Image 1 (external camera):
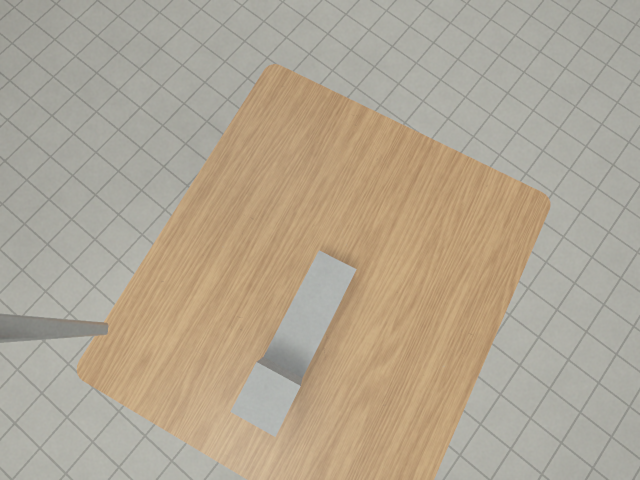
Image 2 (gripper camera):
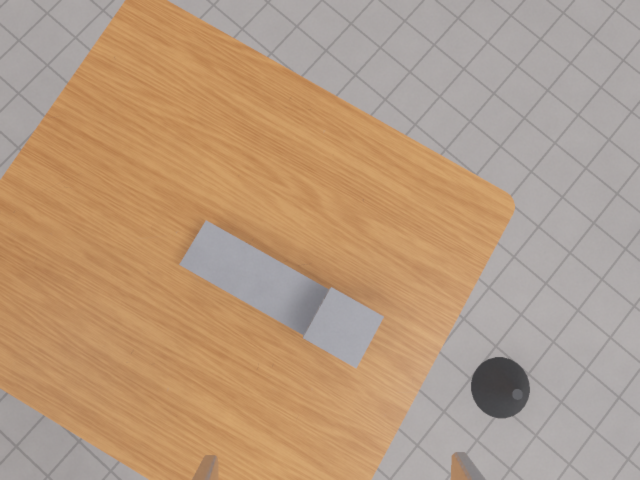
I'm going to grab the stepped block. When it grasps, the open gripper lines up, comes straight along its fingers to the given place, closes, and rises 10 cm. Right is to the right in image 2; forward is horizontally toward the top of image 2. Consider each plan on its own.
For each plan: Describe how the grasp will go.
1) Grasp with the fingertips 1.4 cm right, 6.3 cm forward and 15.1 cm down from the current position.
It slips out as the fingers close.
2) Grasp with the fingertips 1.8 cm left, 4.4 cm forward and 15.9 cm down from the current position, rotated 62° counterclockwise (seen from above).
It slips out as the fingers close.
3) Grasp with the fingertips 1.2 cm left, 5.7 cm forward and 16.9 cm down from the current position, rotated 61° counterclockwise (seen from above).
It's held firmly, and lifts cleanly.
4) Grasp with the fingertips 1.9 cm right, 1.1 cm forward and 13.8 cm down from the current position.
The fingers miss it, and close on air.
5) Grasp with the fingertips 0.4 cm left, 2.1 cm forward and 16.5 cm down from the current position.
A finger catches its edge, and pushes it aside.
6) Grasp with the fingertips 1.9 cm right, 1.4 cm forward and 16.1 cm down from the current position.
It slips out as the fingers close.
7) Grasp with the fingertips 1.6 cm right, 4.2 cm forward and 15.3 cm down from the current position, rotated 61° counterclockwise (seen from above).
It's held firmly, and lifts cleanly.
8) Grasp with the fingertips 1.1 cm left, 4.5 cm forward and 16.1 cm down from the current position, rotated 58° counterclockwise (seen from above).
It's held firmly, and lifts cleanly.
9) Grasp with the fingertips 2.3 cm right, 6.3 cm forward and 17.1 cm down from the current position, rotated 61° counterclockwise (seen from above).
A finger hits the stepped block on the way in.
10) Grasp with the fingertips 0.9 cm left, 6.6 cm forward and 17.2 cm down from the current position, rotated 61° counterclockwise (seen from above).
It's held firmly, and lifts cleanly.
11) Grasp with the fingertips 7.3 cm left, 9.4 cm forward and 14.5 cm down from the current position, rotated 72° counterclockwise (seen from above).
The fingers miss it, and close on air.
